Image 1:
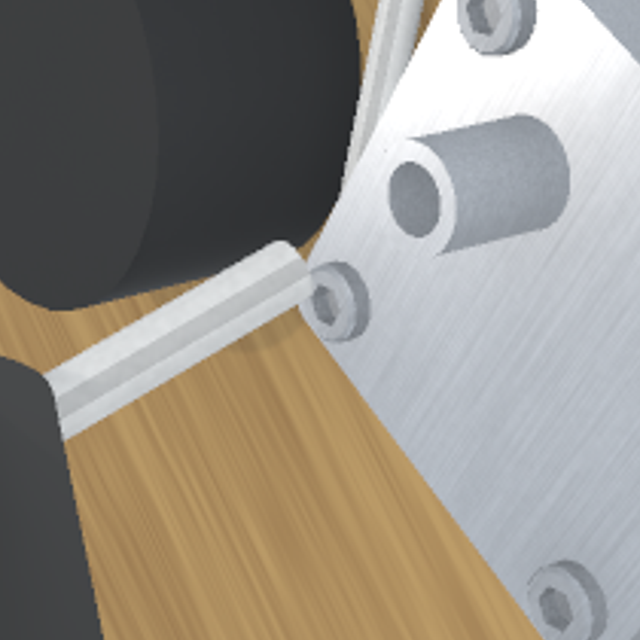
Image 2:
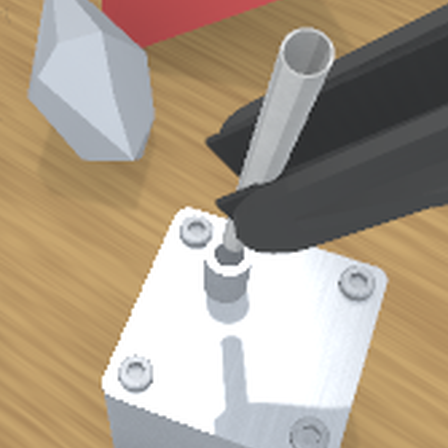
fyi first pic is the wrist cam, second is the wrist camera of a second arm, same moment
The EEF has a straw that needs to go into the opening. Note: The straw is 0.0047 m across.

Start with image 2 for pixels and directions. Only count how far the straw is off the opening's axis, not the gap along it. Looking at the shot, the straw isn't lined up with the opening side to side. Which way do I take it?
Left
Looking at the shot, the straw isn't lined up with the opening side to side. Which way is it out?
Right
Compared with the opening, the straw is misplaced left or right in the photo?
Right
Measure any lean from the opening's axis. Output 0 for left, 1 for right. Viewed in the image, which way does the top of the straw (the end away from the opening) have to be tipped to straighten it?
0
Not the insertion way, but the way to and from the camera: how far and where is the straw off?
3.2 mm too close to the camera
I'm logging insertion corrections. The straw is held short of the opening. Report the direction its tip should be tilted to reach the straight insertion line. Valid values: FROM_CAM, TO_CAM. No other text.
TO_CAM
